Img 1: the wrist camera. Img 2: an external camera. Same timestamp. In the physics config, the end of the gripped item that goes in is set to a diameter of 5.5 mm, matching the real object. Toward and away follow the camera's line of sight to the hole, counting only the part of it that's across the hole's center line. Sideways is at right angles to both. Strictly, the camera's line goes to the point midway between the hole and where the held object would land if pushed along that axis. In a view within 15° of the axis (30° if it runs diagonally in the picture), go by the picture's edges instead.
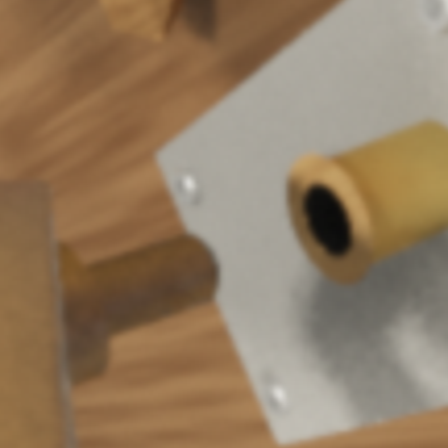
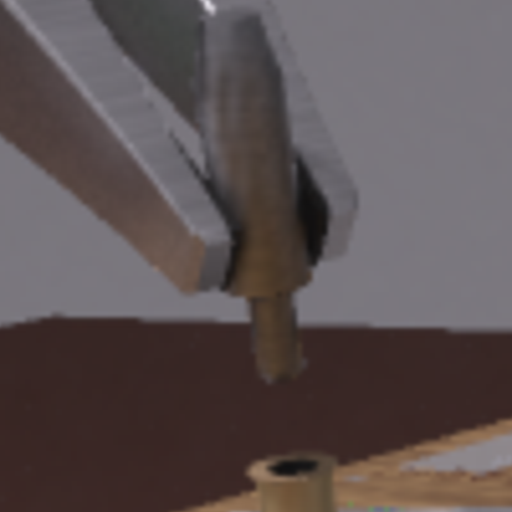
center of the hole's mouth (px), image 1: (328, 219)
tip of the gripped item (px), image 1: (206, 264)
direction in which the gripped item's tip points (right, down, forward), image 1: [0.84, -0.16, 0.53]
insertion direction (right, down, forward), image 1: [0.83, -0.20, 0.53]
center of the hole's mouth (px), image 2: (293, 467)
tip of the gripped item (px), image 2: (282, 376)
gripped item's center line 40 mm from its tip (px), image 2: (230, 26)
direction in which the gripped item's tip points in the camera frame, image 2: [0.10, 0.86, 0.49]
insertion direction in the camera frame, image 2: [0.09, 0.88, 0.46]
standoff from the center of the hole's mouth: 11 mm
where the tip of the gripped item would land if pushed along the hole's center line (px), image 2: (293, 468)
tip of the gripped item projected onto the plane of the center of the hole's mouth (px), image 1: (325, 217)
